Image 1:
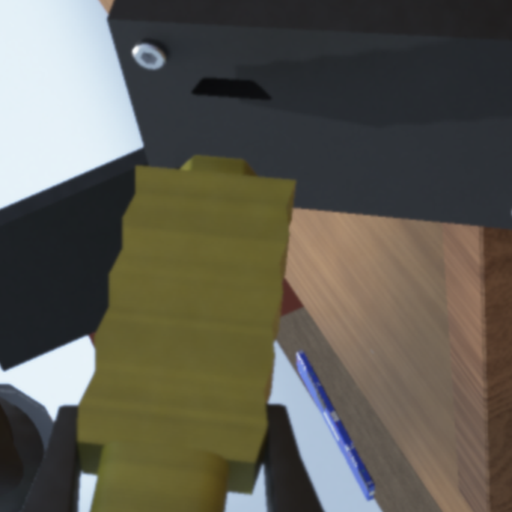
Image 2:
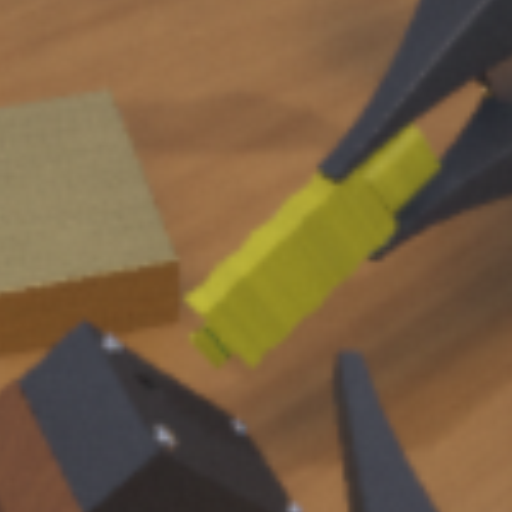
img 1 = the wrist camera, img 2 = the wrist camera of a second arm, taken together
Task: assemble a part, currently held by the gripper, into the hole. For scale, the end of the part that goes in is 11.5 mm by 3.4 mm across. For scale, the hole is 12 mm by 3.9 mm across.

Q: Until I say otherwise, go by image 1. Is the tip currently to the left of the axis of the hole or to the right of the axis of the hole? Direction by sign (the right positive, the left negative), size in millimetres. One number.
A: +1.7
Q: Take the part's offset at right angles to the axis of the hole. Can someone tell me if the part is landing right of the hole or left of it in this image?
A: It's landing right of it.
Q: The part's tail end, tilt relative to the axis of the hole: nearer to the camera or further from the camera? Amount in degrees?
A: Nearer, 10°
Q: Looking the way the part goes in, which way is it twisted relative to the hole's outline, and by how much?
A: Clockwise, 8°
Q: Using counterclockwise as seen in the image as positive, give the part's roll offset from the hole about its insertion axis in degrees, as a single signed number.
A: -8
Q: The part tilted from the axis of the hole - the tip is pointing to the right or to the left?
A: Left
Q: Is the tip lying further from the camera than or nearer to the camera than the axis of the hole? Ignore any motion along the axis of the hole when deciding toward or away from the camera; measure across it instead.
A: Further
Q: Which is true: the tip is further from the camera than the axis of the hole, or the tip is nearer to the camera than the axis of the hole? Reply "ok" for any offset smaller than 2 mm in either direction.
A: ok
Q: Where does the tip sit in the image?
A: (219, 165)
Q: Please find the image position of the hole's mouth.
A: (229, 88)
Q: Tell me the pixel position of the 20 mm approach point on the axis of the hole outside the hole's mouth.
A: (196, 199)
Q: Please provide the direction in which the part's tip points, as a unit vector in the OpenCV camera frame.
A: [0.16, -0.79, 0.59]
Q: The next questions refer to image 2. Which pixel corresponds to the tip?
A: (200, 351)
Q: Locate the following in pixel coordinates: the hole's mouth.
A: (149, 384)
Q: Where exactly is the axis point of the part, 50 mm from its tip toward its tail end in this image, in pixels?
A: (371, 188)
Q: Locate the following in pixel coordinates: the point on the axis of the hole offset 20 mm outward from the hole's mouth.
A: (219, 322)
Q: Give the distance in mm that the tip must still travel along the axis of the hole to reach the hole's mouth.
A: 12.8 mm
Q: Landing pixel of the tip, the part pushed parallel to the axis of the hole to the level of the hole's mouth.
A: (156, 391)
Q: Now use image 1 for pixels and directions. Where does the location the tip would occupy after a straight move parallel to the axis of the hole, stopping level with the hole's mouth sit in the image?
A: (240, 96)
